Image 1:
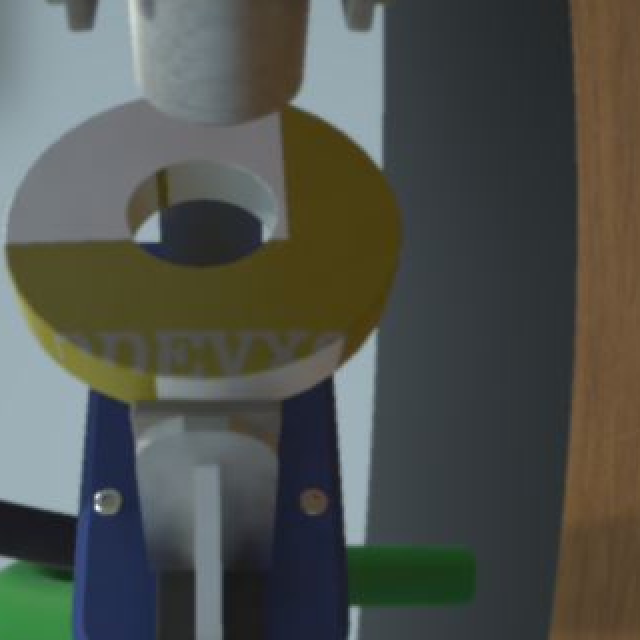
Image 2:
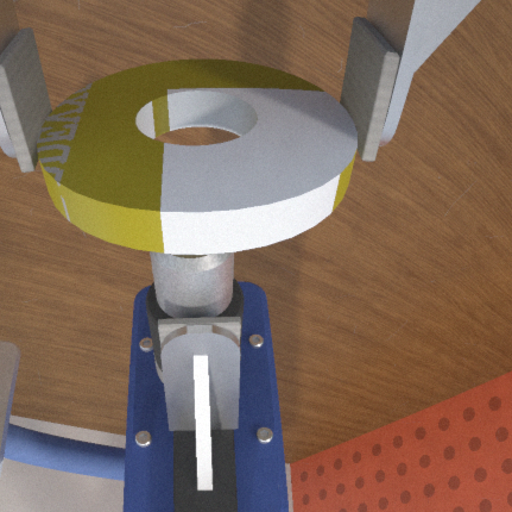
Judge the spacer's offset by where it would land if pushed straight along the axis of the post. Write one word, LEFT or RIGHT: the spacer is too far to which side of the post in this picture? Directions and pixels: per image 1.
LEFT
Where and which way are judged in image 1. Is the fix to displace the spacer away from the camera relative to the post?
No
